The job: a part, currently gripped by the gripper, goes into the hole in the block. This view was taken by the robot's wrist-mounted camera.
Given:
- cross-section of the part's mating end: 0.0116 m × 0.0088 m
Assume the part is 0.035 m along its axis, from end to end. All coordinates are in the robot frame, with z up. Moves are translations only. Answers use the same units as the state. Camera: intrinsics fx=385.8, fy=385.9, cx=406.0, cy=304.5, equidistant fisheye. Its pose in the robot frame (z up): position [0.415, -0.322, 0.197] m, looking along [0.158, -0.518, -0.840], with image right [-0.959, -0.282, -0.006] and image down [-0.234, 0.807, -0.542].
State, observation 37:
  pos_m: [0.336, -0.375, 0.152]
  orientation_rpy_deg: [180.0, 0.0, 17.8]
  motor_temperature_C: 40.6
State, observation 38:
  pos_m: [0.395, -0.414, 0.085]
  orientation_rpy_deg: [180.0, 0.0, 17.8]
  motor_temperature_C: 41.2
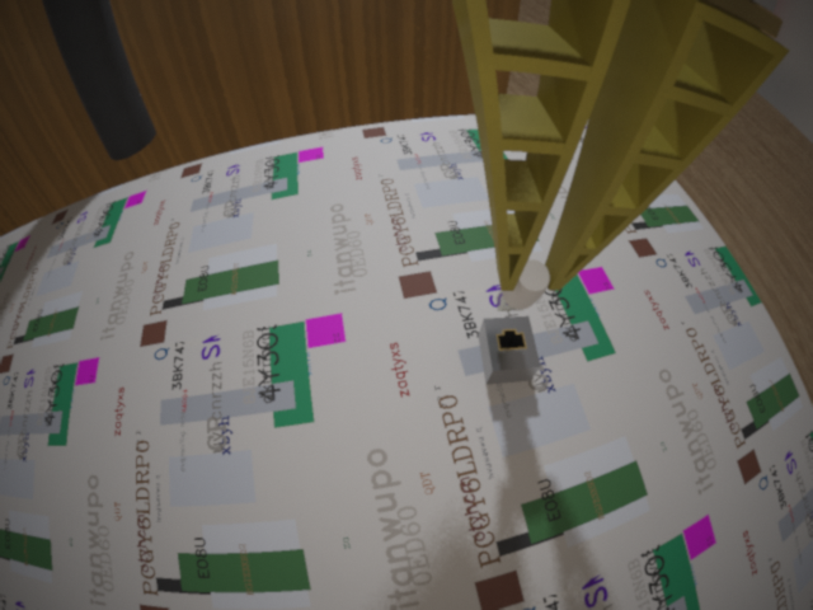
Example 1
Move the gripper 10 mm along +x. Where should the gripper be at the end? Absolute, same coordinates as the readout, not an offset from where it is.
[0.405, -0.414, 0.085]

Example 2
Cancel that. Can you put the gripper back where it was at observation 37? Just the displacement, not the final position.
[-0.059, 0.039, 0.067]
